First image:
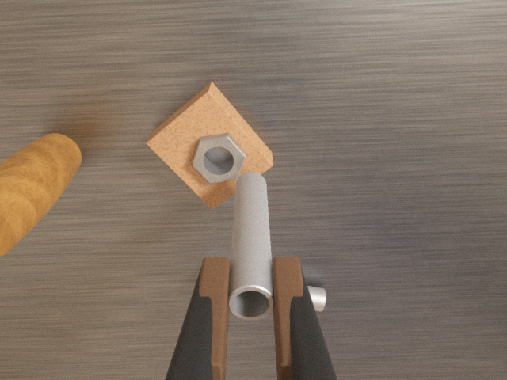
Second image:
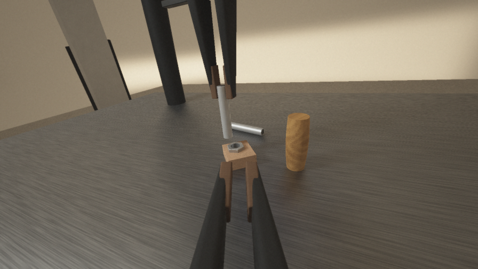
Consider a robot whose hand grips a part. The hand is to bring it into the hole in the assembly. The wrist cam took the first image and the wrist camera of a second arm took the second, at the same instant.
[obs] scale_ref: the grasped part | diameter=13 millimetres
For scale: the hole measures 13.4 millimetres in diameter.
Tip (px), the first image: (251, 185)
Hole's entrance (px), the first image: (218, 161)
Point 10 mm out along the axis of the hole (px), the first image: (216, 171)
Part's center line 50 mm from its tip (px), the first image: (251, 258)
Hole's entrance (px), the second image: (235, 145)
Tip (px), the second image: (228, 136)
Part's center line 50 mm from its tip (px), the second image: (223, 101)
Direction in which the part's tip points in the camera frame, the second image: [0.08, 0.90, 0.44]
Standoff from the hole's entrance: 8 mm
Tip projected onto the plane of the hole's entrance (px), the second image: (228, 141)
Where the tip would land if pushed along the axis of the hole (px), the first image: (251, 177)
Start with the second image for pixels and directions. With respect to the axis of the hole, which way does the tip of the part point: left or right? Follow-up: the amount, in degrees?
0°
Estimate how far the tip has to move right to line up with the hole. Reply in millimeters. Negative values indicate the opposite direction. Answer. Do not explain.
9
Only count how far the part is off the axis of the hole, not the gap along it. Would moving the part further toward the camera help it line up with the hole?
Yes
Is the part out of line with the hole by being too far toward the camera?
No
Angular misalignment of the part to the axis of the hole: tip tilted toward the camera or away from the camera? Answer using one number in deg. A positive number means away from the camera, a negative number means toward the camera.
0
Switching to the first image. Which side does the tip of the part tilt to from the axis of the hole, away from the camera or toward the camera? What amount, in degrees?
0°
